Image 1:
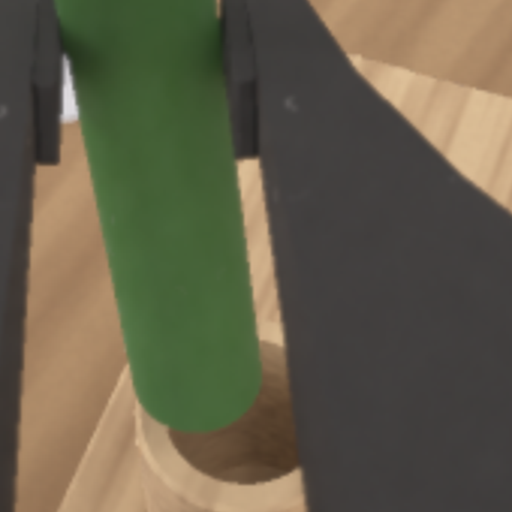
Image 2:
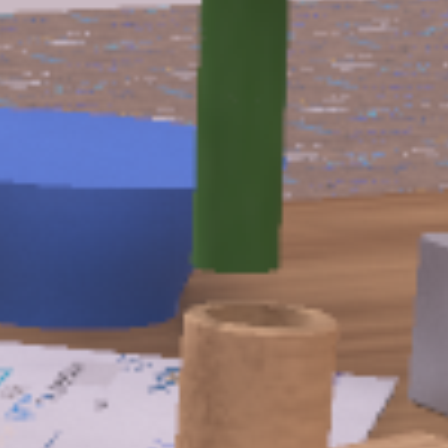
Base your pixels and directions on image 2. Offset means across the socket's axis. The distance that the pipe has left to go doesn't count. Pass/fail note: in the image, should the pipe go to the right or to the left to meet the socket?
To the right
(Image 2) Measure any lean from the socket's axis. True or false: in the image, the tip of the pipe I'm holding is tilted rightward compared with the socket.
True
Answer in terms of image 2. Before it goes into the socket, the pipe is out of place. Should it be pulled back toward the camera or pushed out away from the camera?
Pulled back
